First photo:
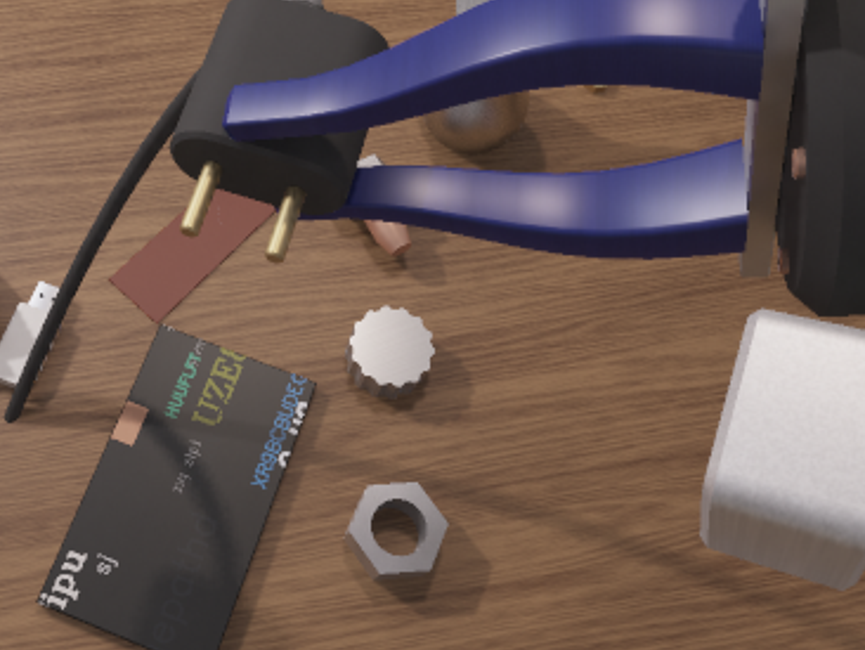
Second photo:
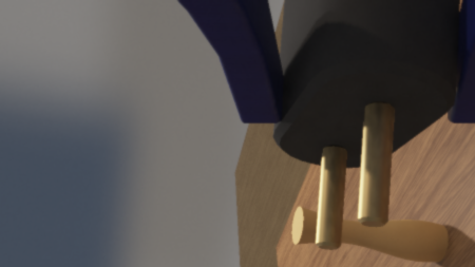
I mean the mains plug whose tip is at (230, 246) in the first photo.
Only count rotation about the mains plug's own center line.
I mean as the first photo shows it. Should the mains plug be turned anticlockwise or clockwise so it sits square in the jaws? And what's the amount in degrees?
23 degrees anticlockwise
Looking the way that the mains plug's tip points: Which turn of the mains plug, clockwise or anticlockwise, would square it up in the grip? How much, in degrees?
23 degrees clockwise
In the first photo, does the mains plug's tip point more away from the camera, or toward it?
Toward
